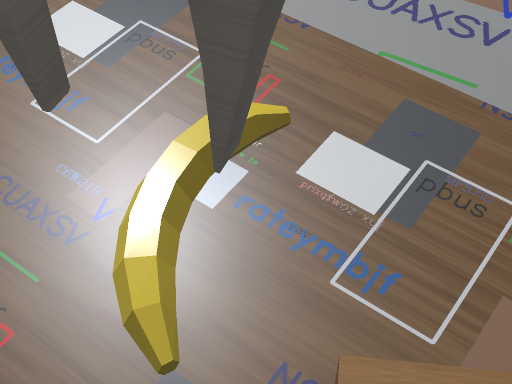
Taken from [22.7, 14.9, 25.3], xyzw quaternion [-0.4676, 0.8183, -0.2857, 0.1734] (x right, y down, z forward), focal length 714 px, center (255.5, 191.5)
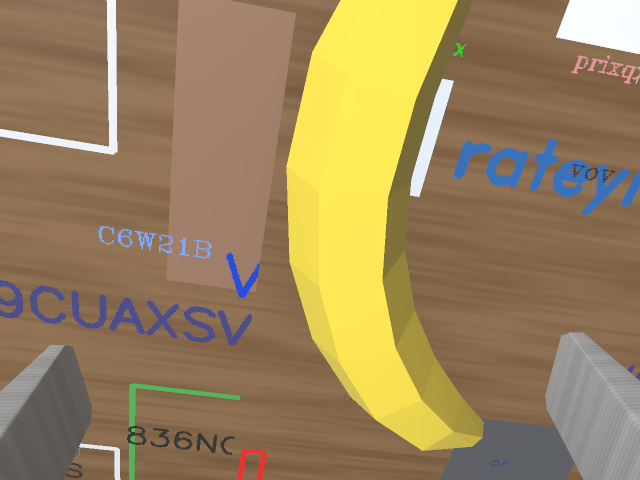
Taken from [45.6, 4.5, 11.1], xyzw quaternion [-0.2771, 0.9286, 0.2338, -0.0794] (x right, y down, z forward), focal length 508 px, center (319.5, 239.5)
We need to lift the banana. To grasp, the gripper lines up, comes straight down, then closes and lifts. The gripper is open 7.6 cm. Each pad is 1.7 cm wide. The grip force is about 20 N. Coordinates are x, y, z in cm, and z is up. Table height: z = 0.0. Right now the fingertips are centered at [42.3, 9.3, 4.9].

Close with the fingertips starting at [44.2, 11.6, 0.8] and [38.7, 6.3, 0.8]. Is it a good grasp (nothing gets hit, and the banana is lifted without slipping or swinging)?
Yes
